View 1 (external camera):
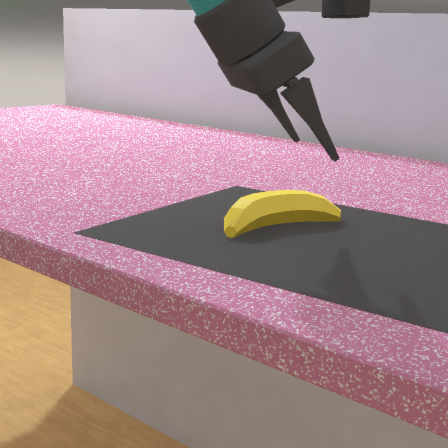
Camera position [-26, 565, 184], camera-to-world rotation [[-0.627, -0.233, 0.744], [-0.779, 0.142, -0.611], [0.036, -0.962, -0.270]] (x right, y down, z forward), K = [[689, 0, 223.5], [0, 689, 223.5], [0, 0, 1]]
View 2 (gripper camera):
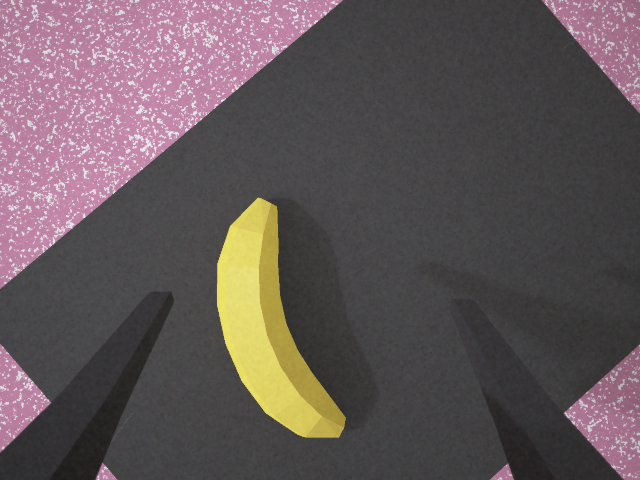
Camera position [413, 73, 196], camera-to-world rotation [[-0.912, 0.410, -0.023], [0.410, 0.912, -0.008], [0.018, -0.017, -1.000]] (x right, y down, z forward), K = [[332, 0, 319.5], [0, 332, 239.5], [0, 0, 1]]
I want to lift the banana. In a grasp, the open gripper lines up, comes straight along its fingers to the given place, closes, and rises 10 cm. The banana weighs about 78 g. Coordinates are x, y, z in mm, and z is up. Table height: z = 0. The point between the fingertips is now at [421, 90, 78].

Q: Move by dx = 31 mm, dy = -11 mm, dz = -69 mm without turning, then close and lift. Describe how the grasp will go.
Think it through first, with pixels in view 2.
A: Open fingertips: [165, 281] and [342, 285]
Their height above the table: 10 mm
Way in: clear.
The fingers overlap it by 26 mm from their tips.
Width at the pads: 34 mm
Once gripped, the pads press on it head-on.
Weight: about 78 g
Center of mass: [267, 329]
The pads can hold that.
Answer: It's held firmly, and lifts cleanly.
